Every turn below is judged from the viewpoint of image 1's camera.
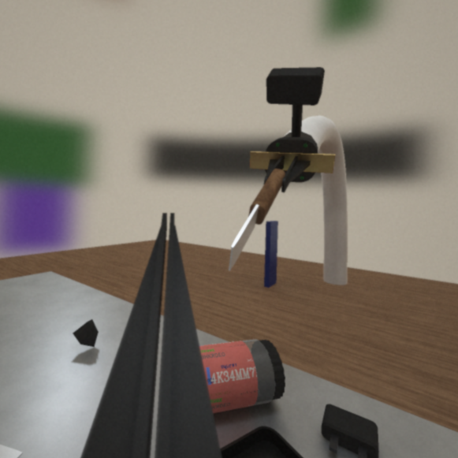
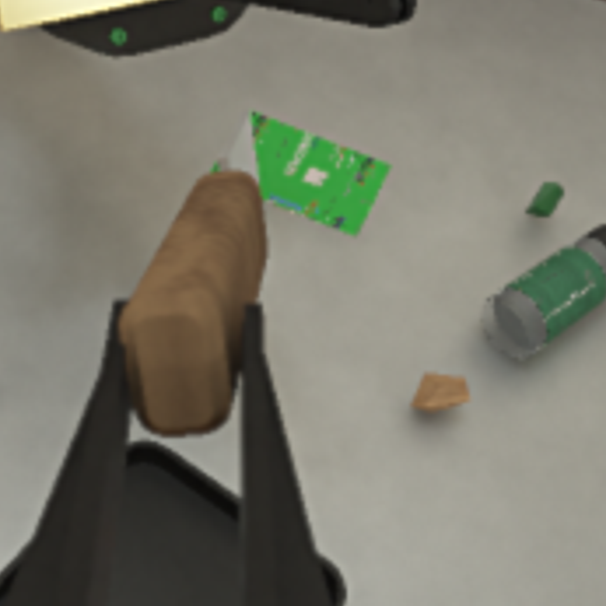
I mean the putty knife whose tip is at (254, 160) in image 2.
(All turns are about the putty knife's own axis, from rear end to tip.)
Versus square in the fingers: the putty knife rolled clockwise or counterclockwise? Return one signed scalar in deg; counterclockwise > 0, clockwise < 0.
-9

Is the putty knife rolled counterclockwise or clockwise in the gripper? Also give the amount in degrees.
Clockwise, 9°
